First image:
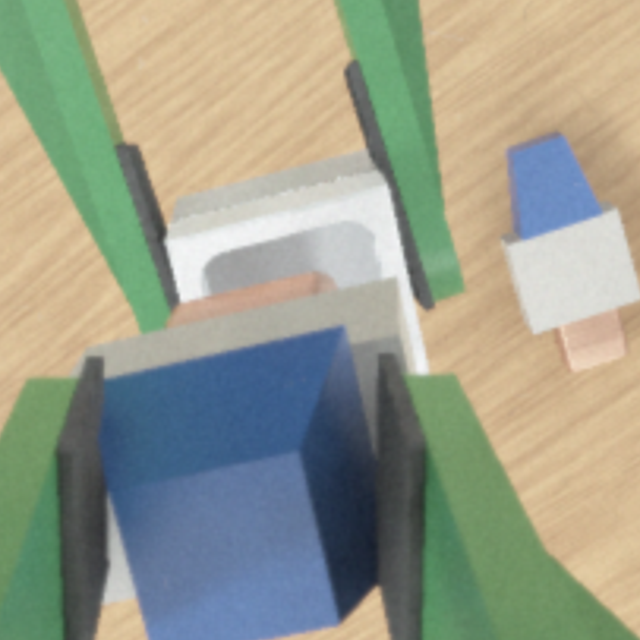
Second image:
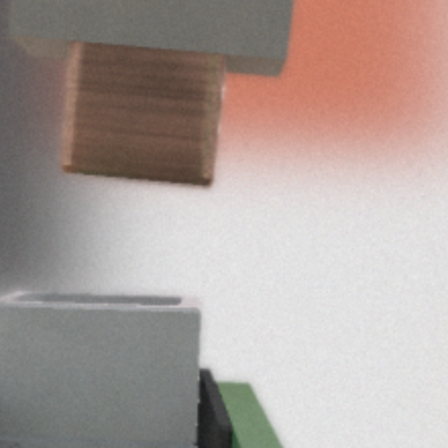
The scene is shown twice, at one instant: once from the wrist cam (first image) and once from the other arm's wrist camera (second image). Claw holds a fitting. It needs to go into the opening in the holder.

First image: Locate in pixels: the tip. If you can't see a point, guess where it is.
(268, 367)
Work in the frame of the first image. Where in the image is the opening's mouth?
(302, 323)
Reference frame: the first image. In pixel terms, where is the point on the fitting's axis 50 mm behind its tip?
(227, 548)
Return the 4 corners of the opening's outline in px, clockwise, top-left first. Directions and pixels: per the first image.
(193, 259), (369, 213), (409, 387), (237, 429)
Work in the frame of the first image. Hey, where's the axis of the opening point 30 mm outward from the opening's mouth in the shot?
(313, 396)
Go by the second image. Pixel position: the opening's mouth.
(100, 298)
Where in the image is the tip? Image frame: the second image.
(139, 182)
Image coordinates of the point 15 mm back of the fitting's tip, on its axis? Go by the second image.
(154, 19)
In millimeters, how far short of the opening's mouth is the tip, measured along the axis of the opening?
11 mm
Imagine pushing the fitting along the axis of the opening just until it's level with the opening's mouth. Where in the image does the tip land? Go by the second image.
(135, 299)
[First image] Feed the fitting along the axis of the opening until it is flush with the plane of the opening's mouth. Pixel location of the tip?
(267, 341)
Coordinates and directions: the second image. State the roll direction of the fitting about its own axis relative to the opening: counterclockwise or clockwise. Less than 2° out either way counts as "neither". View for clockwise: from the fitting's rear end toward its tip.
neither
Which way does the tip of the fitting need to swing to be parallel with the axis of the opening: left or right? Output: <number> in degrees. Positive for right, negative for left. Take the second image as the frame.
4
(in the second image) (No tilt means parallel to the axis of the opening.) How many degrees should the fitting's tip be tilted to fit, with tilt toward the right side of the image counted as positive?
4°
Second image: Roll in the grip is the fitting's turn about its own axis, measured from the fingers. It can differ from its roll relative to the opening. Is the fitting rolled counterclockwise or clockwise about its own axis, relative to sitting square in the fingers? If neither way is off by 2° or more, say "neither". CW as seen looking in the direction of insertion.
Counterclockwise
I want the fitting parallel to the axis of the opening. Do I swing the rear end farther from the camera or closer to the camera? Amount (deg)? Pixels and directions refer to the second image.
0°
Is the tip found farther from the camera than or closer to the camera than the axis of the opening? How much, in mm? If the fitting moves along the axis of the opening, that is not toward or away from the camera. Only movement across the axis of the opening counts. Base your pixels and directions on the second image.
Farther, 1 mm
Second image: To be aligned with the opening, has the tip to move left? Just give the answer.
Yes
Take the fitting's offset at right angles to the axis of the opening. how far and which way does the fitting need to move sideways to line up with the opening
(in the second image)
4 mm left
